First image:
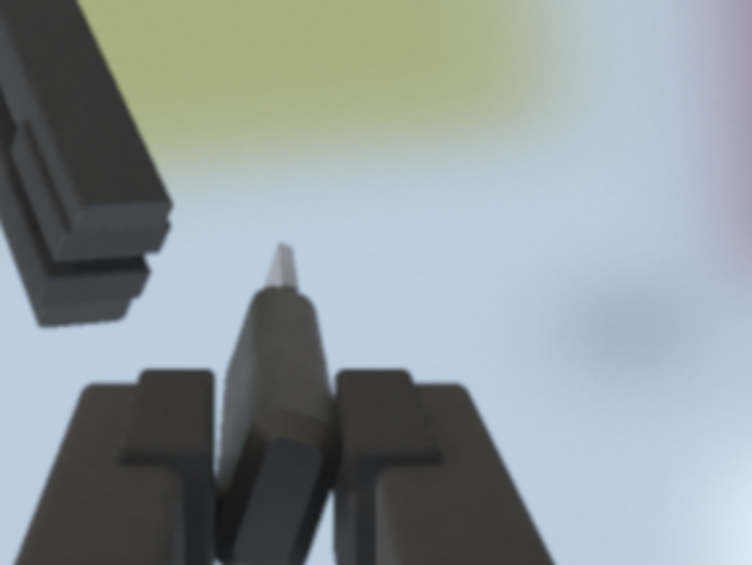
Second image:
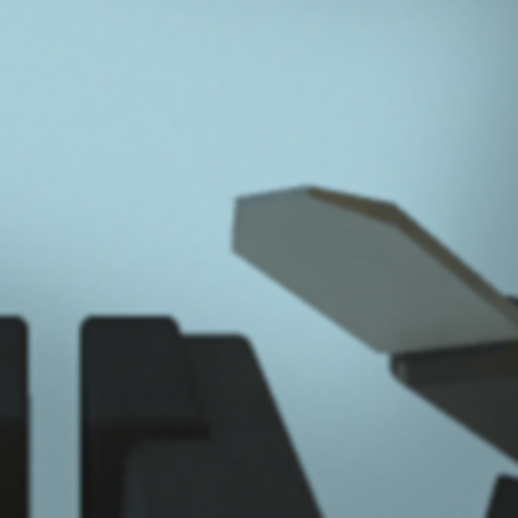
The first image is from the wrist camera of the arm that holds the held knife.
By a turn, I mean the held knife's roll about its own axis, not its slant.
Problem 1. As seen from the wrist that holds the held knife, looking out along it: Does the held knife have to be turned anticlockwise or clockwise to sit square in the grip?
Anticlockwise

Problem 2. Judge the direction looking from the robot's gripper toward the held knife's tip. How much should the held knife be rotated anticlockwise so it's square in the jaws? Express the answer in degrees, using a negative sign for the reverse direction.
+18.4

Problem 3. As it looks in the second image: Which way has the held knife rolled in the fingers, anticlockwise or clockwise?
Anticlockwise

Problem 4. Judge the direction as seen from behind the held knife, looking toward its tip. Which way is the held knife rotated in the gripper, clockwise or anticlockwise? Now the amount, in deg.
18.4° clockwise

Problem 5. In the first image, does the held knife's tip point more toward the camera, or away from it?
Away
